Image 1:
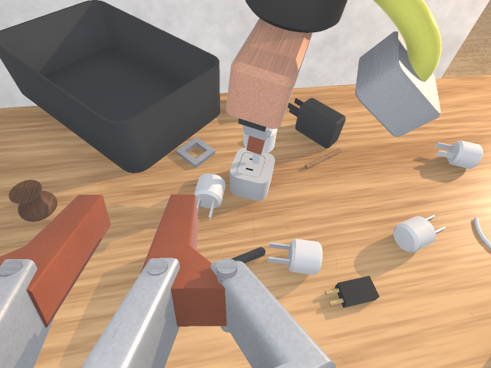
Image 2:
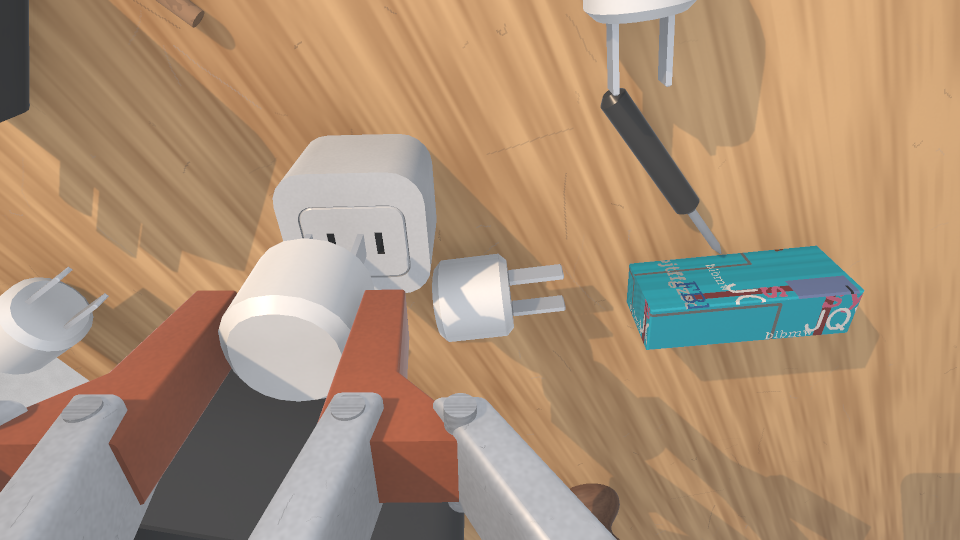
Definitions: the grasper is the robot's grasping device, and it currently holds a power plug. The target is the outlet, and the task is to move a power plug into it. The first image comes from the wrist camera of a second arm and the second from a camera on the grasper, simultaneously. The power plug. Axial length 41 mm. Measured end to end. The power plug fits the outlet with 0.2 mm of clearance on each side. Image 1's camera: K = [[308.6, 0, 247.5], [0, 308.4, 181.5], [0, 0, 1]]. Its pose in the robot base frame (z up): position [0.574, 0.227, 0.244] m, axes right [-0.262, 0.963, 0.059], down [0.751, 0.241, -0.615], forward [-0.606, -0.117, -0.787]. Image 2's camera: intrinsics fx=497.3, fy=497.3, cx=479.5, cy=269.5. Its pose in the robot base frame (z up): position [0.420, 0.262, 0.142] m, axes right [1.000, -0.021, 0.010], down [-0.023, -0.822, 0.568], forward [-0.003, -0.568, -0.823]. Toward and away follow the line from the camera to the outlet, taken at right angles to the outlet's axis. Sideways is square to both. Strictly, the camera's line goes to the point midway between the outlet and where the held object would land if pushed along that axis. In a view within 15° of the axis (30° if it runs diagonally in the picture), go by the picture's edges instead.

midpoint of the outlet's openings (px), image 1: (251, 164)
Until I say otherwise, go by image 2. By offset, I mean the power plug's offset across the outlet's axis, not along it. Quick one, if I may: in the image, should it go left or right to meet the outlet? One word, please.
right
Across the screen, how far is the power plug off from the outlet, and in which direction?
4 mm to the left
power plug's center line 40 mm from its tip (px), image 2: (288, 357)
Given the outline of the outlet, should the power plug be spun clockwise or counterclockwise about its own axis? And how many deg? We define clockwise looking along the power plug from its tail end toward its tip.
counterclockwise, 1°
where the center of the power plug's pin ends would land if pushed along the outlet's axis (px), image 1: (256, 163)
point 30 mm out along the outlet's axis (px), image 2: (329, 315)
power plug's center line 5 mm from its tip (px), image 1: (257, 154)
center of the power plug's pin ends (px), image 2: (337, 244)
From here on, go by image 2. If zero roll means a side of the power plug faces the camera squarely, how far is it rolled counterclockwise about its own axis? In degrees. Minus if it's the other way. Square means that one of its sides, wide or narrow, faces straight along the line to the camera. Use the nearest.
28
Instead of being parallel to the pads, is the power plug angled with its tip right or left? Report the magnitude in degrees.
0°
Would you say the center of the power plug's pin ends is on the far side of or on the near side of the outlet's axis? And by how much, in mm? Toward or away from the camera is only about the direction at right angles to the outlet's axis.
near side, 3 mm
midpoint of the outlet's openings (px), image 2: (356, 243)
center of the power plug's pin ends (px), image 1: (257, 158)
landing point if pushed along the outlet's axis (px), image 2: (343, 229)
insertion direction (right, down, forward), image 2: [-0.01, -0.57, 0.82]
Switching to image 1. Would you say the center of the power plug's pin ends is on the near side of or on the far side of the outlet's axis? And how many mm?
far side, 2 mm
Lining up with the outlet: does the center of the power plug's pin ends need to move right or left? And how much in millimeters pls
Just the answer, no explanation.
left, 5 mm
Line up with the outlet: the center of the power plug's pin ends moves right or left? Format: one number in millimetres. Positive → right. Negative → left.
-5
